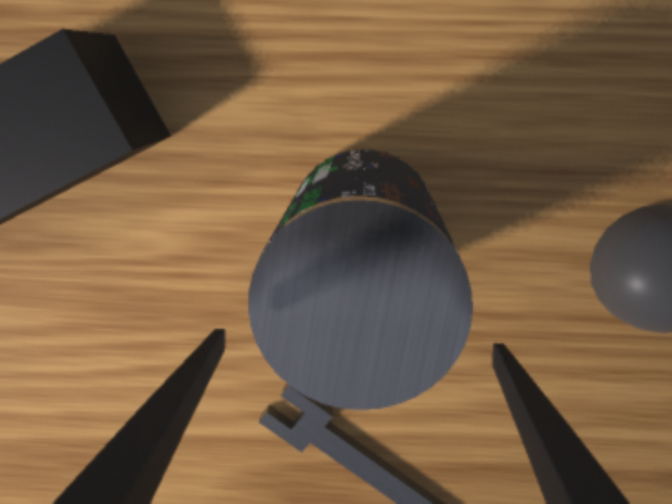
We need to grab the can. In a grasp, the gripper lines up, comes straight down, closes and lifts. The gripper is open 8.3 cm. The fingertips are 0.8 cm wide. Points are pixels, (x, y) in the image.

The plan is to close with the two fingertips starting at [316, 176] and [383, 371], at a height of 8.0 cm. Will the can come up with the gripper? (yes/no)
yes
